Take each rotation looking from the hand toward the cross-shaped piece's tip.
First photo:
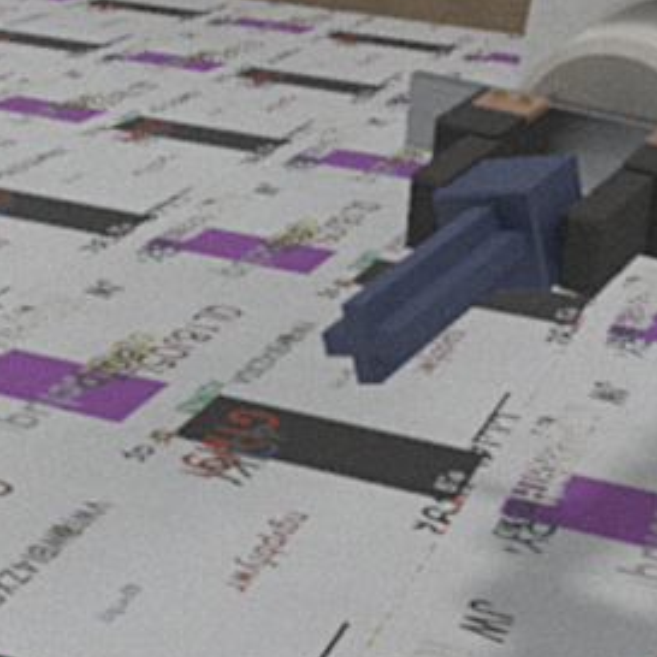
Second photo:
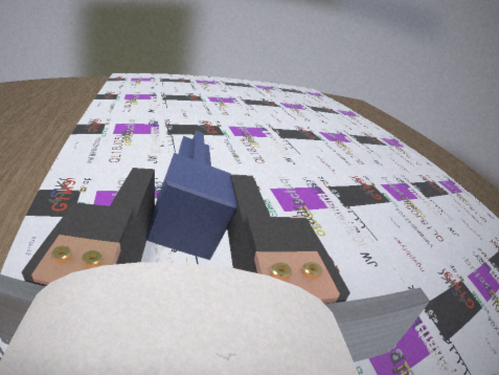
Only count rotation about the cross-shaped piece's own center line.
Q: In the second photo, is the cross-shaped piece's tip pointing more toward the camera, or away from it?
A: Away
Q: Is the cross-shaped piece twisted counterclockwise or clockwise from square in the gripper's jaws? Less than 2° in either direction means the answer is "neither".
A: Clockwise
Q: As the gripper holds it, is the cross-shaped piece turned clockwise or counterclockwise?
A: Clockwise
